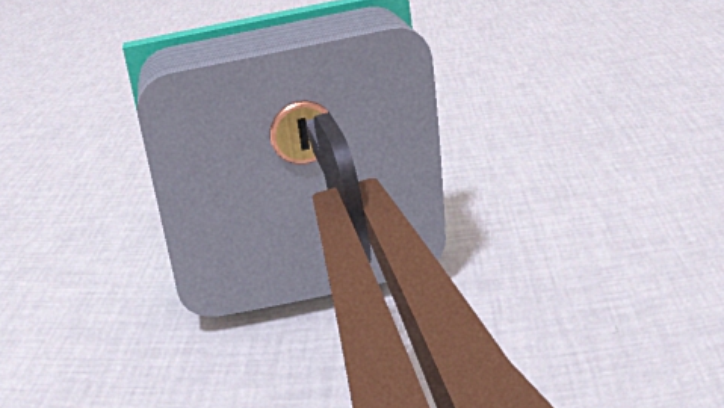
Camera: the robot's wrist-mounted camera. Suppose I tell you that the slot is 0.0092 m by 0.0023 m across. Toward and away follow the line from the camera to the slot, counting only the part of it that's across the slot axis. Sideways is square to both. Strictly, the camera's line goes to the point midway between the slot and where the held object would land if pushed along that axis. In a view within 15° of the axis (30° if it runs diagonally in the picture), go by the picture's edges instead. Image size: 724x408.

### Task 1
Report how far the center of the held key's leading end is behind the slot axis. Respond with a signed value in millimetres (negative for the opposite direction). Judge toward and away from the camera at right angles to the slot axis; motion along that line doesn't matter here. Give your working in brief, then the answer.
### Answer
Tip at (310, 129), slot at (303, 134)
Gap along the axis ≈ 17.7 mm
Pushed straight in, it lands at (298, 104)
Its miss has a component of 28.9 px toward the viewer
Scale that way ≈ 3.54 px/mm
Offset = 28.9 / 3.54 = 8.2 mm
Answer: -8.2
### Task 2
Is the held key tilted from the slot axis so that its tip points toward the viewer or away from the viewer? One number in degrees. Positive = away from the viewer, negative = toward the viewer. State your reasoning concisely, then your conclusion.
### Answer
If it were straight, the held key would be seen about 24° from end-on
It's seen about 21° from end-on
Its back end leans 24 - 21 = 3° toward the viewer, so its tip points away from the viewer
Answer: 3
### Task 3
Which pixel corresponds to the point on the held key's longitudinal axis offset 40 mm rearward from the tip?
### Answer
(346, 197)
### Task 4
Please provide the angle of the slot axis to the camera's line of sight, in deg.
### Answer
24 degrees
